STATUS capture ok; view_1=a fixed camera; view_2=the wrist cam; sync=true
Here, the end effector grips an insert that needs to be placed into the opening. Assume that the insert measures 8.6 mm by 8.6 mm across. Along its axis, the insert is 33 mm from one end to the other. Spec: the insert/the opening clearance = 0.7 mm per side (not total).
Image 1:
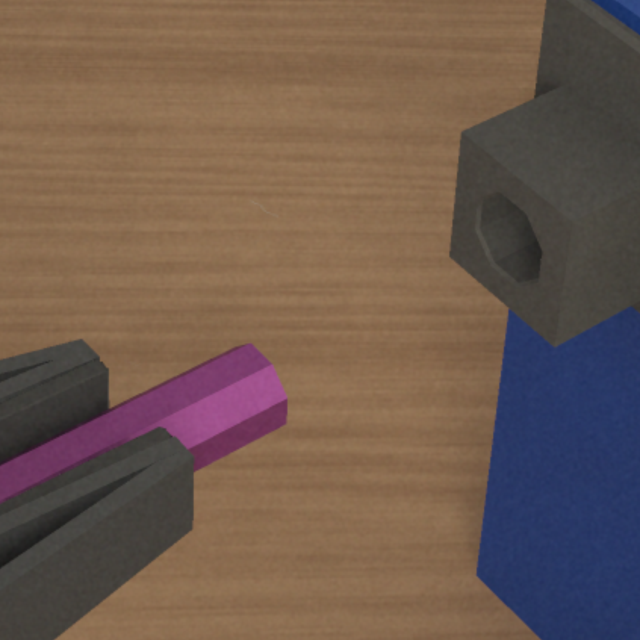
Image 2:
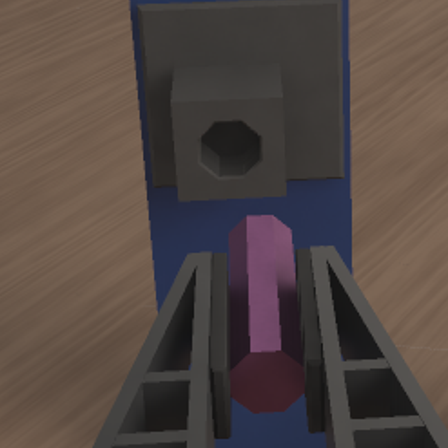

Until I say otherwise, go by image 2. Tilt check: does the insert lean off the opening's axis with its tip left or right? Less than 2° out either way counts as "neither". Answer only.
neither

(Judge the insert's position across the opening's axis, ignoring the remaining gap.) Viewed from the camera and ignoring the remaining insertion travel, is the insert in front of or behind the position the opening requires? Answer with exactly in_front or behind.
in_front
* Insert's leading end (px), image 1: (260, 385)
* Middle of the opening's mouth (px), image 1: (508, 240)
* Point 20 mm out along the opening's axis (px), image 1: (361, 313)
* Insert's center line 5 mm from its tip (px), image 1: (218, 406)
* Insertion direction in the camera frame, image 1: [0.75, -0.37, 0.55]
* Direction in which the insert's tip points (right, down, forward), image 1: [0.75, -0.37, 0.55]
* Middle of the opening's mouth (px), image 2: (229, 150)
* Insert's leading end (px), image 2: (260, 242)
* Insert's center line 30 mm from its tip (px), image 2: (266, 366)
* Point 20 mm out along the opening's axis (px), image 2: (230, 206)
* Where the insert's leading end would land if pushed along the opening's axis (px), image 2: (255, 136)
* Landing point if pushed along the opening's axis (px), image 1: (536, 246)
